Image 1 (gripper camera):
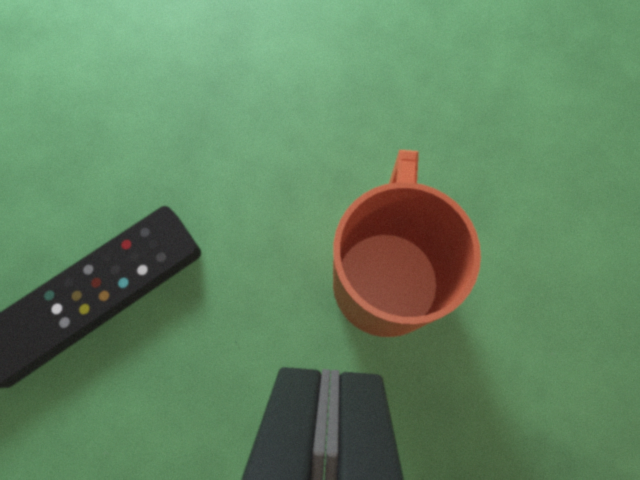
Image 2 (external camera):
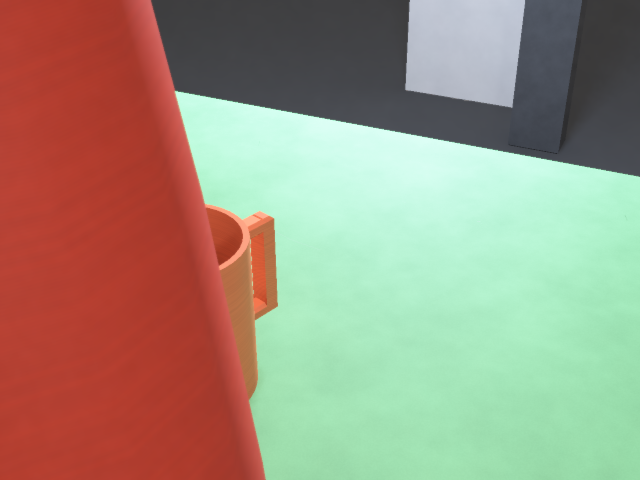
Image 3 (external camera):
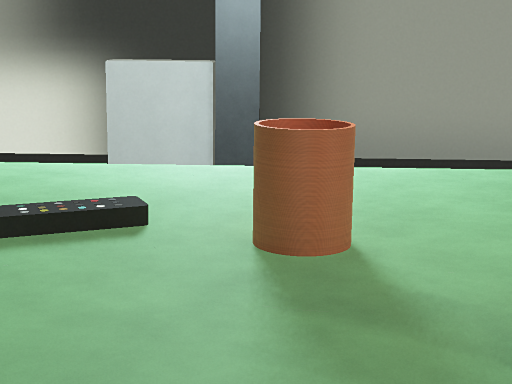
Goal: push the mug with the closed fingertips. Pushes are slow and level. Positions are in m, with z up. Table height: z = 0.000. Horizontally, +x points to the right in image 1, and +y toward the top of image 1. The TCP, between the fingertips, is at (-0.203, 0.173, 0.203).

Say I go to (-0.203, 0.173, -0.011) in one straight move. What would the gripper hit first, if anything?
The table
